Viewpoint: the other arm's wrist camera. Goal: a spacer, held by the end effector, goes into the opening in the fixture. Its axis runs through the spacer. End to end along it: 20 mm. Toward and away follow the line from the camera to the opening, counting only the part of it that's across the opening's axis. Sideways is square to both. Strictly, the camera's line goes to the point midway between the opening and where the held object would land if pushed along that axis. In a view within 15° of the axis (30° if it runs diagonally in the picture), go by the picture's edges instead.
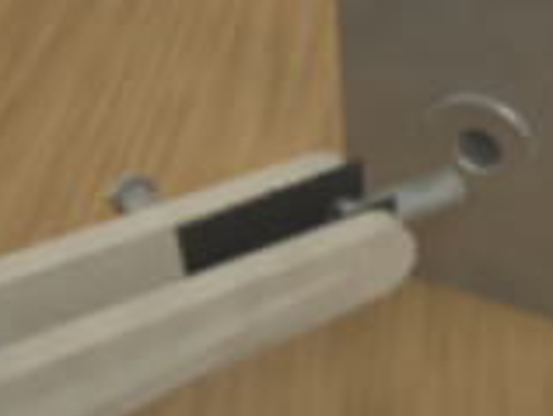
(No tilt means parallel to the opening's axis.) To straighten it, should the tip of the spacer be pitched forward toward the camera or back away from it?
The tip should be pitched back away from the camera.
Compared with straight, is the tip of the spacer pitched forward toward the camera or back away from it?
The tip is pitched forward toward the camera.
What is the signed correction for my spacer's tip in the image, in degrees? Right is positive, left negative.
-31°
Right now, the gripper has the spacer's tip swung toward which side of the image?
Right
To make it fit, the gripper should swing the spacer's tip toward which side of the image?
Left
